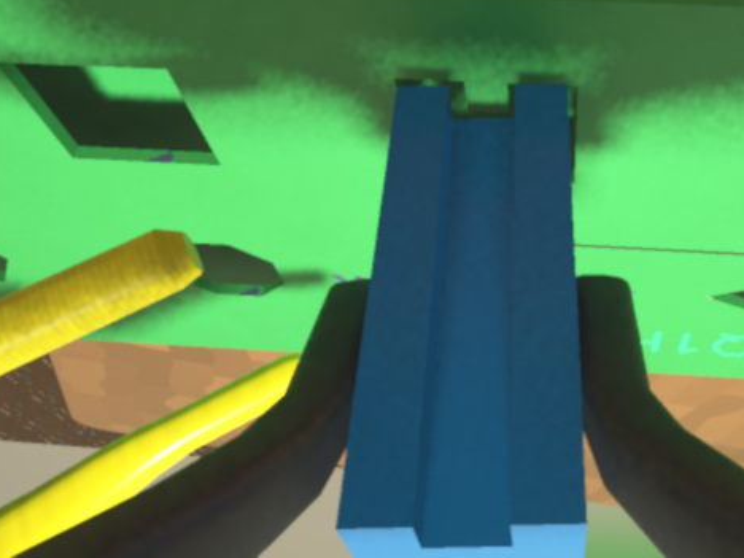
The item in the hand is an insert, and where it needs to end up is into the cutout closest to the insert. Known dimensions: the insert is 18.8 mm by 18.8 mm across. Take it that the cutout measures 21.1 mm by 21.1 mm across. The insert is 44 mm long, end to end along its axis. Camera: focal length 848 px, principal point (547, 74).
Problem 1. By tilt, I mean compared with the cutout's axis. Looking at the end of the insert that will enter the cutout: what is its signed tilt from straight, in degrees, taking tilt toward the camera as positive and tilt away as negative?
-5°

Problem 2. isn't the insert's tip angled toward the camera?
no

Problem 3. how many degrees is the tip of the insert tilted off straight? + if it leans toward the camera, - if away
-5°

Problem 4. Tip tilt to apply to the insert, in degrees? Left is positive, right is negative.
-4°

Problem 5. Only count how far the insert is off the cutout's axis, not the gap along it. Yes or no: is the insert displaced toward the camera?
Yes
